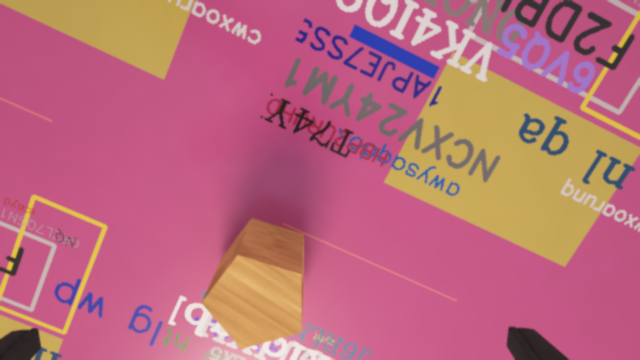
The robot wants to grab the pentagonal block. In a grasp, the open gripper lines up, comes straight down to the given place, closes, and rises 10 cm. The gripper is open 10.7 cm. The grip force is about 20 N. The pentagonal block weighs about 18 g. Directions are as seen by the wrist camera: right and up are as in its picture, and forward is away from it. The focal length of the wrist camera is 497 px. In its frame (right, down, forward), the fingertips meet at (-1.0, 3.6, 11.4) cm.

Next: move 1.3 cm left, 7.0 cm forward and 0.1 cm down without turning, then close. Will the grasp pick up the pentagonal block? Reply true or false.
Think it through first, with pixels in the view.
Open fingertips: (112, 279) and (401, 278)
Their height above the table: 2.1 cm
Way in: clear.
The fingers overlap it by 1.5 cm from their tips.
Width at the pads: 3.3 cm
Once gripped, the pads press on it head-on.
Weight: about 18 g
Center of mass: (262, 279), 0.3 cm horizontally from the middle of where it's gripped
The pads can hold that.
Answer: true

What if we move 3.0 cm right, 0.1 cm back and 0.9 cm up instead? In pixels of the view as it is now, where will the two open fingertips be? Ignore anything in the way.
(169, 300) and (637, 298)
